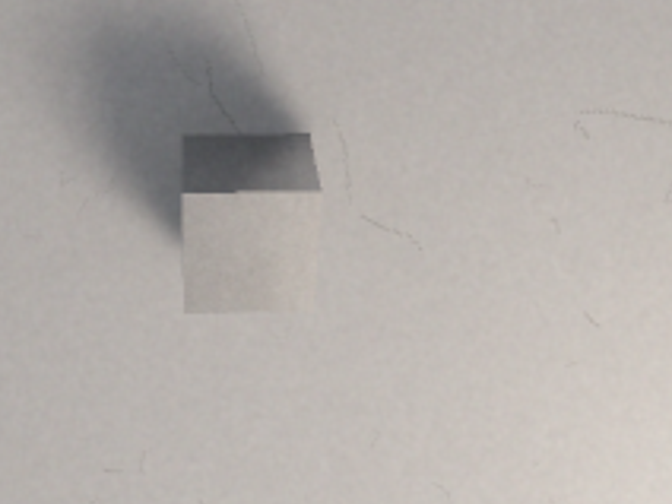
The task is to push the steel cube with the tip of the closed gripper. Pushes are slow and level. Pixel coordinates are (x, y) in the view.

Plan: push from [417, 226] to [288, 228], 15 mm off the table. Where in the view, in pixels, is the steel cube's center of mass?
[247, 223]

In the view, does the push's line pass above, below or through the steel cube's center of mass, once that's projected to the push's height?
Through it

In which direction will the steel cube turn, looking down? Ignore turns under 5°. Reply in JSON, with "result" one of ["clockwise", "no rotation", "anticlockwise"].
{"result": "no rotation"}
